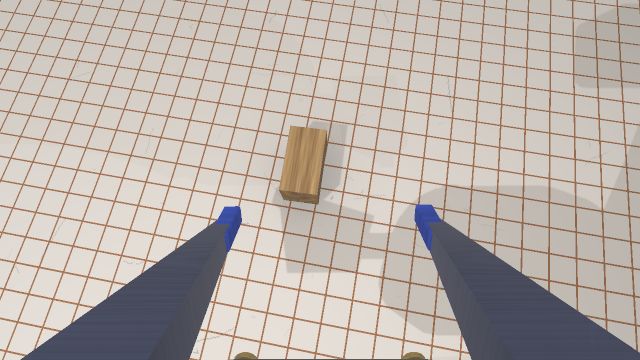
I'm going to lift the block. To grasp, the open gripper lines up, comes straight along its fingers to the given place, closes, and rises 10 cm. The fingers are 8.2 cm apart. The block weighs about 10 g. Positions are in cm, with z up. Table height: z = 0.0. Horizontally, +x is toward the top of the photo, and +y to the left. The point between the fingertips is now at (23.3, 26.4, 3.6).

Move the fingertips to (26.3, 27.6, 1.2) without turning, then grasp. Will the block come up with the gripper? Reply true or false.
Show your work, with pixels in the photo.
Open fingertips: (232, 170) and (378, 168)
Their height above the table: 1.2 cm
Way in: clear.
The fingers overlap it by 1.6 cm from their tips.
Width at the pads: 2.1 cm
Once gripped, the pads press on it head-on.
Weight: about 10 g
Center of mass: (304, 166)
The pads can hold that.
Answer: true

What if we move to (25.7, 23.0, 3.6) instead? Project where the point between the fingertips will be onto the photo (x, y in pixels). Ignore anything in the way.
(397, 165)

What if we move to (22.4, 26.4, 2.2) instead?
(327, 237)

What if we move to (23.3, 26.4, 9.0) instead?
(327, 180)

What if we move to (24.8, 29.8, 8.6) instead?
(231, 146)
